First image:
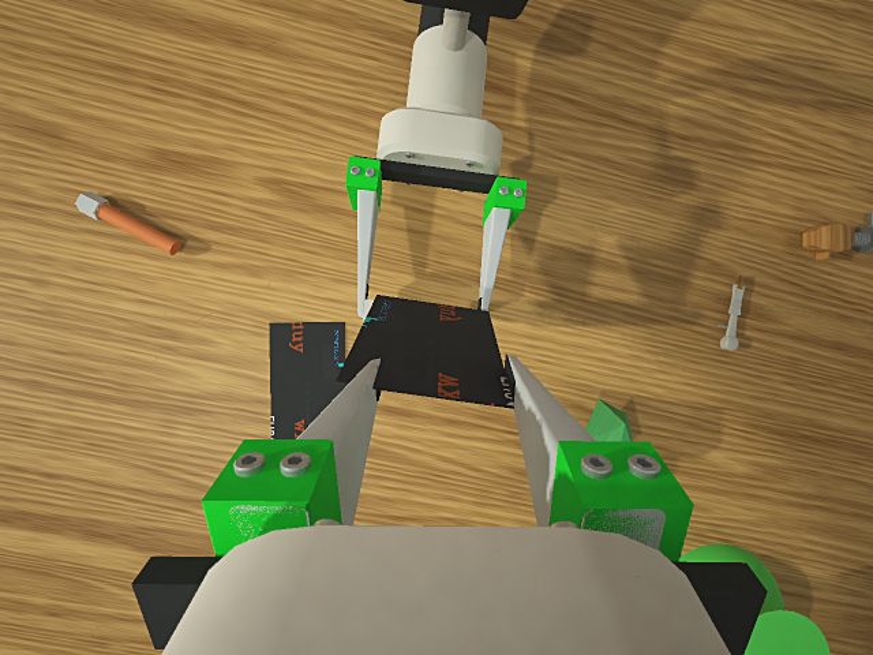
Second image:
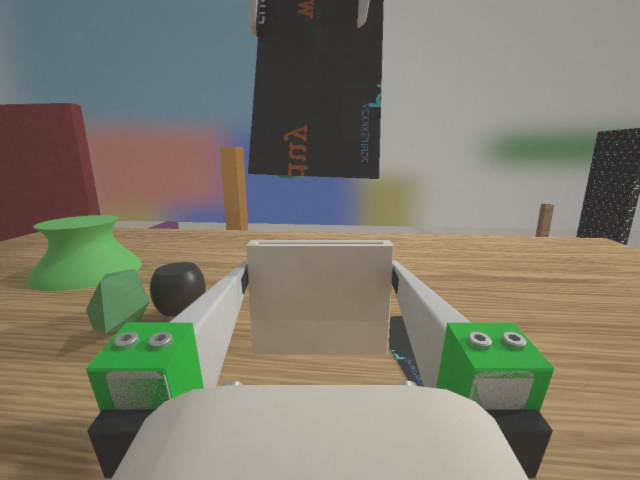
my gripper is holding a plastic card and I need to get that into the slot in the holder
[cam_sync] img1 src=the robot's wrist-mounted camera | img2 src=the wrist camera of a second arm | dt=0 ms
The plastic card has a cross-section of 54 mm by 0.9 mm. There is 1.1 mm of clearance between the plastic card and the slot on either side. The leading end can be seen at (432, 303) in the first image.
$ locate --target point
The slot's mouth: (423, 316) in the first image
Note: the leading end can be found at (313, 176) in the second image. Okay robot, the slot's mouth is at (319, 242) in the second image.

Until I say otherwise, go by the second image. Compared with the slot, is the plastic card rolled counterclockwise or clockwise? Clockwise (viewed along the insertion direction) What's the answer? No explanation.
Clockwise
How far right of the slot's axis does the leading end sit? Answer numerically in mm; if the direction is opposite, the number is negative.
-3
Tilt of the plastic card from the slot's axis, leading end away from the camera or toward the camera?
Toward
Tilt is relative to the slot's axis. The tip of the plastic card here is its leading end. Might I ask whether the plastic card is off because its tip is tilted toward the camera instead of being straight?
Yes
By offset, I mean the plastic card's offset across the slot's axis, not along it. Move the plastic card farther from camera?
Yes
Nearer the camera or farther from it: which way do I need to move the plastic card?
Farther from it.
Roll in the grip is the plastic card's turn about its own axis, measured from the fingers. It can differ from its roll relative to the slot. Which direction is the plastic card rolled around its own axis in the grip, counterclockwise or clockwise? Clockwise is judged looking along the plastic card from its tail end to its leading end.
Clockwise
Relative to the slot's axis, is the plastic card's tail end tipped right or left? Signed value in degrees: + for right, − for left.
+3
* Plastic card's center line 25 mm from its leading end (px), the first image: (431, 322)
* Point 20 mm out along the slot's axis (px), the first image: (424, 316)
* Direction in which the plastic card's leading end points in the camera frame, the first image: [0.02, -0.37, 0.93]
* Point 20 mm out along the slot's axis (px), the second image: (319, 198)
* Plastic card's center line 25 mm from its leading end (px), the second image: (316, 118)
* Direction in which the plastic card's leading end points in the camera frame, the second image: [-0.05, 0.99, -0.12]
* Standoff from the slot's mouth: 30 mm
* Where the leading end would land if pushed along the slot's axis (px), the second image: (313, 246)
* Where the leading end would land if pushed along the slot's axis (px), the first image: (429, 304)
